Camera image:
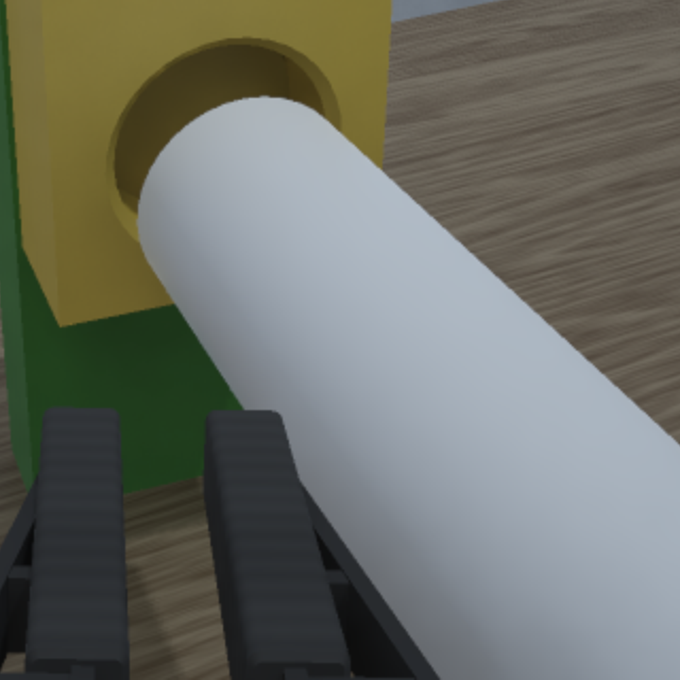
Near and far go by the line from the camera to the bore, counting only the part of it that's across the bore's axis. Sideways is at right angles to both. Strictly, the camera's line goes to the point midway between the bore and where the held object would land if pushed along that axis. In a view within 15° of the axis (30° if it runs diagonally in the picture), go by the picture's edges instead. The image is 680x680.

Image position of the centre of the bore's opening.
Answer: (226, 154)
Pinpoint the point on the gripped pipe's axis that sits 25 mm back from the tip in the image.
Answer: (313, 281)
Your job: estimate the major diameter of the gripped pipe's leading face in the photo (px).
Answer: 229
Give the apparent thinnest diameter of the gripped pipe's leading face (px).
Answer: 186
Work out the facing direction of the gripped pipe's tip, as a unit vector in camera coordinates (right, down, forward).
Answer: [-0.29, -0.37, 0.88]
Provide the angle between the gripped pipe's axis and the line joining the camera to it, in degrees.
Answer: 36
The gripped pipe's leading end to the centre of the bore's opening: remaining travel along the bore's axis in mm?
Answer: 10.0 mm
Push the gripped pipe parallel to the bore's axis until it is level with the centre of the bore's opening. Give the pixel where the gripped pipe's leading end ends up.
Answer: (223, 173)
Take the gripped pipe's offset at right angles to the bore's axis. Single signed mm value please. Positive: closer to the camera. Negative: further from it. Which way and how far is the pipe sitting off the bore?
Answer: -2.7
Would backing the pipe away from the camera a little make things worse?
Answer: Yes
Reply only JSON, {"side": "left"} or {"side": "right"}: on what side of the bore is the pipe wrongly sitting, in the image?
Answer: {"side": "left"}
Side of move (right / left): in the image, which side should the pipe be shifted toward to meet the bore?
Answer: Right
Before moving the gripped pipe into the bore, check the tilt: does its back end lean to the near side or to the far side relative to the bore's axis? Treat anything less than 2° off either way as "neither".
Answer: neither
